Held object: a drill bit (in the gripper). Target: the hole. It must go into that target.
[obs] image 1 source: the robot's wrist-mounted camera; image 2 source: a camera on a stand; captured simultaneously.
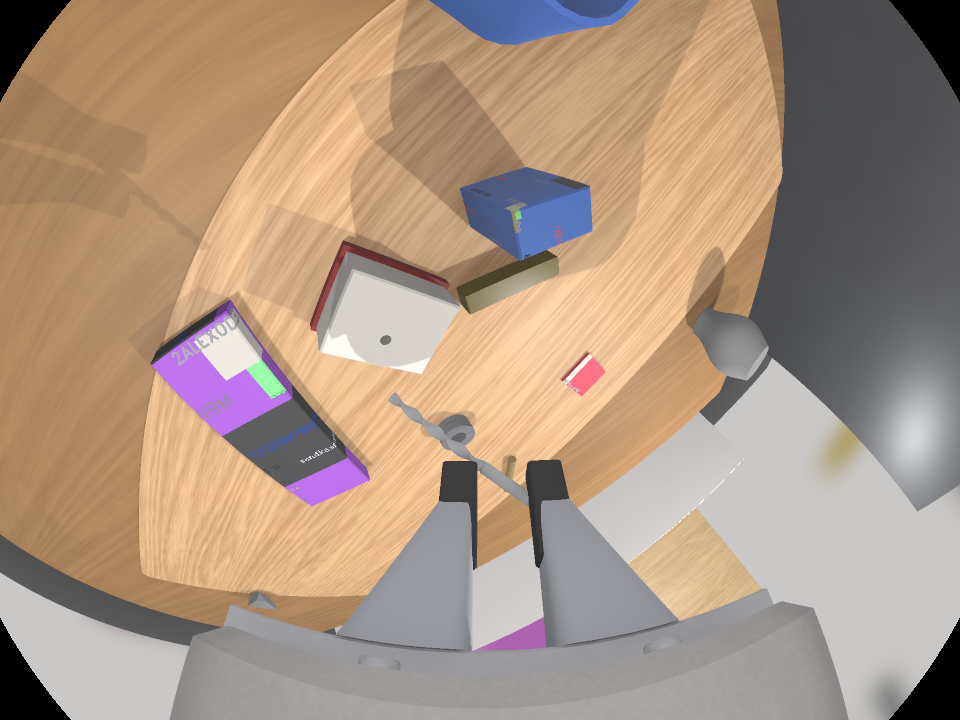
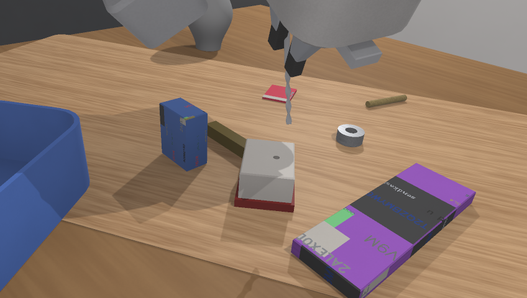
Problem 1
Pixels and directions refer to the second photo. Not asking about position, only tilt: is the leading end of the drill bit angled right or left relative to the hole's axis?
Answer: right

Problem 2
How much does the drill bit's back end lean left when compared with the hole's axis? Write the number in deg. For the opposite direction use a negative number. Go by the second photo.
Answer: 8.1

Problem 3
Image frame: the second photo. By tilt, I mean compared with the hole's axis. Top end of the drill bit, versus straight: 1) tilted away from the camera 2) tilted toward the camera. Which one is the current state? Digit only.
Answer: 1

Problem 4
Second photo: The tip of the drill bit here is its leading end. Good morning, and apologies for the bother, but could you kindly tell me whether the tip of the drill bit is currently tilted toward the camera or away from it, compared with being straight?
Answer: Toward

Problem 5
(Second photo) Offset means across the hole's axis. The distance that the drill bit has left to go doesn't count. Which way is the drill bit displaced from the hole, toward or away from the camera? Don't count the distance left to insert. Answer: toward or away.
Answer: toward

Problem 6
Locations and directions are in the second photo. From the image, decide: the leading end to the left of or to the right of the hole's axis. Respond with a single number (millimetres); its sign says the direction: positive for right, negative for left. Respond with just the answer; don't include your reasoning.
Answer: 4.8

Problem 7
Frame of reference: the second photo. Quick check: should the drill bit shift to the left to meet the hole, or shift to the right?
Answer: It should shift to the left.
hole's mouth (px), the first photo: (385, 340)
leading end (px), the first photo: (391, 396)
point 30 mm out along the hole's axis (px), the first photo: (411, 402)
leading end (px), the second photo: (288, 124)
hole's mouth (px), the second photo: (276, 157)
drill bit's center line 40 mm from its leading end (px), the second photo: (287, 50)
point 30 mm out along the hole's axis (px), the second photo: (281, 110)
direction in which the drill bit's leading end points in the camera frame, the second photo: [0.03, 1.00, 0.04]
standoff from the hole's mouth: 23.0 mm
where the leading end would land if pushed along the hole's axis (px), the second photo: (284, 160)
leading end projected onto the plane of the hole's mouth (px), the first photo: (375, 350)
